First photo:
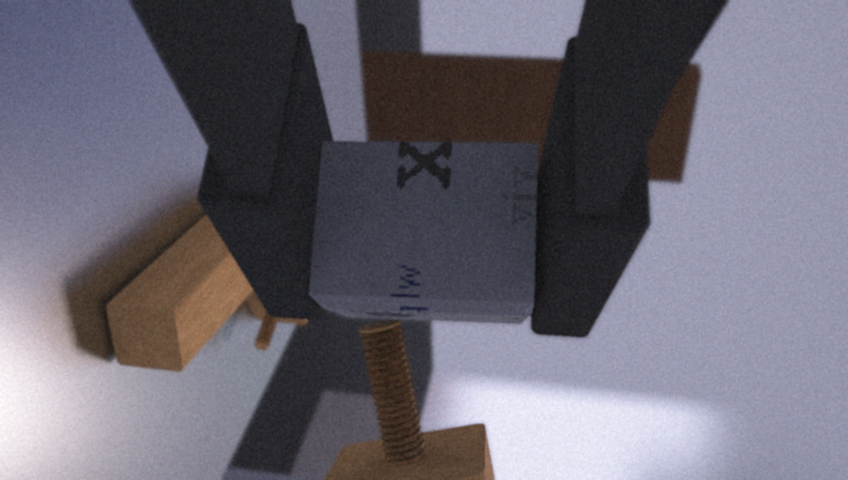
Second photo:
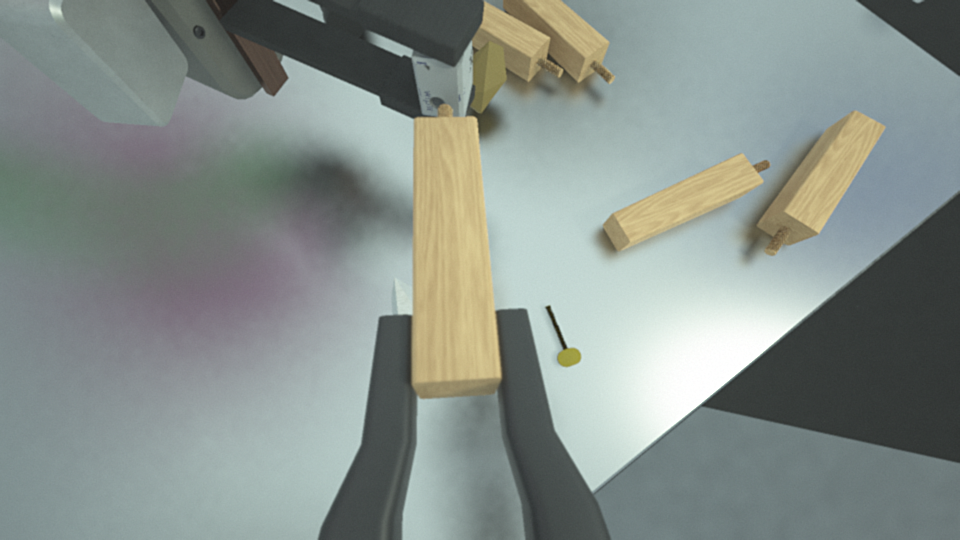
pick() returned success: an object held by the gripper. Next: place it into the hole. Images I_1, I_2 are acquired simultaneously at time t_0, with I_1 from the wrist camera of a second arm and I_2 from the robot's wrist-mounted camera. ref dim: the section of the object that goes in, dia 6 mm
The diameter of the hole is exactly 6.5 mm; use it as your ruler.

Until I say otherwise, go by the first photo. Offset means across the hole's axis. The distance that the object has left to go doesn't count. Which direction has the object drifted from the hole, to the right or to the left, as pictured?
It has drifted to the left.
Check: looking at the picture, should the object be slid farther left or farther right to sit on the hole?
Farther right
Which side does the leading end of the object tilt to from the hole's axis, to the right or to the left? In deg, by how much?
Left, 14°
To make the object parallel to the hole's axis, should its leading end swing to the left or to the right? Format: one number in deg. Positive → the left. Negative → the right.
-14
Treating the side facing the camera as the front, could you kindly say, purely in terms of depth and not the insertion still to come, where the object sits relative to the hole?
Behind it
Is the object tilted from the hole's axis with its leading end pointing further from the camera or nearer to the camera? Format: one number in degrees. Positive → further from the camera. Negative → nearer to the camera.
-12
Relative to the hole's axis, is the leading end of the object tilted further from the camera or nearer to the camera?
Nearer
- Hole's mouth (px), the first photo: (390, 314)
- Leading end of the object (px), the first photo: (379, 324)
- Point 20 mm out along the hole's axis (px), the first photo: (381, 470)
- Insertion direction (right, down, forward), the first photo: [0.05, -0.98, 0.17]
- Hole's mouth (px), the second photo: (437, 103)
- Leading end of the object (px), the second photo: (444, 110)
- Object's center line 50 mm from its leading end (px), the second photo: (449, 208)
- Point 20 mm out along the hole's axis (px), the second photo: (426, 145)
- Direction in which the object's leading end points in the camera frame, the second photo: [-0.07, -0.86, 0.50]
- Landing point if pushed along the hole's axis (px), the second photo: (445, 107)
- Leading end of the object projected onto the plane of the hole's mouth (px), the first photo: (380, 316)
